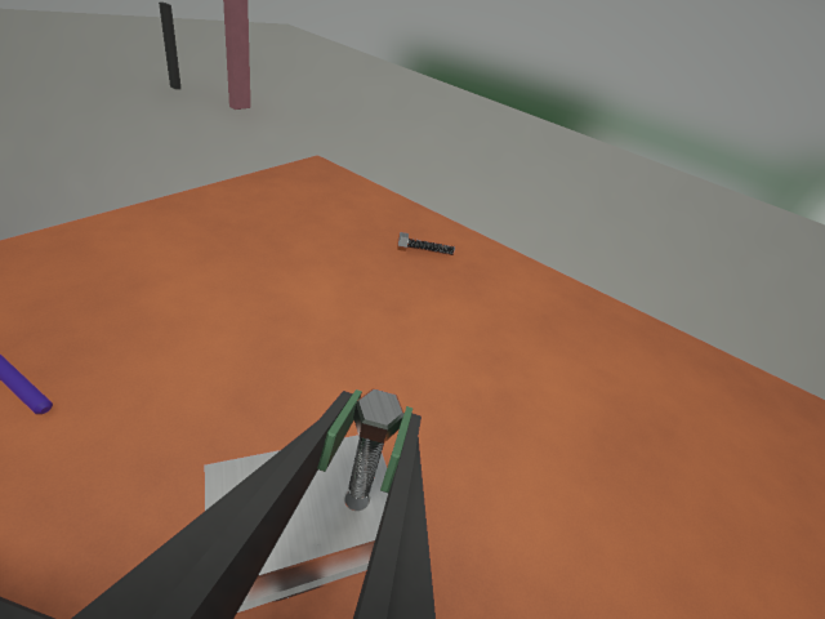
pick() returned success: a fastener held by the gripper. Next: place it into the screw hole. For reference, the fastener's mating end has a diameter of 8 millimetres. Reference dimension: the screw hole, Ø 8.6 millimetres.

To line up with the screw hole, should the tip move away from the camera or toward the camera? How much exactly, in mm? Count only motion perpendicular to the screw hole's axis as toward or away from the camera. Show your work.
Tip at (359, 488), screw hole at (357, 497)
Gap along the axis ≈ 6.6 mm
Pushed straight in, it lands at (357, 497)
Its miss has a component of 0.0 px toward the camera
Scale that way ≈ 2.77 px/mm
Offset = 0.0 / 2.77 = 0.0 mm
So: 0.0 mm
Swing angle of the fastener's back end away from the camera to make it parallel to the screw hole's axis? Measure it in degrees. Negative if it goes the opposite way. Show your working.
Tip at (359, 488)
30 mm back along its center line: (372, 439)
If it were straight, that would be at (372, 439)
The difference has a component of 0.0 px toward the camera
At about 2.88 px/mm, that's 0.0 / 2.88 = 0.0 mm
Its back end leans asin(0.0 / 30) = 0° that way
So: 0
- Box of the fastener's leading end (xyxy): [348, 478, 370, 499]
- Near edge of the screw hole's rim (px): (354, 509)
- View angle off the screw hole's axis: 27 deg
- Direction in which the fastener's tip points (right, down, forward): [-0.21, 0.76, 0.62]
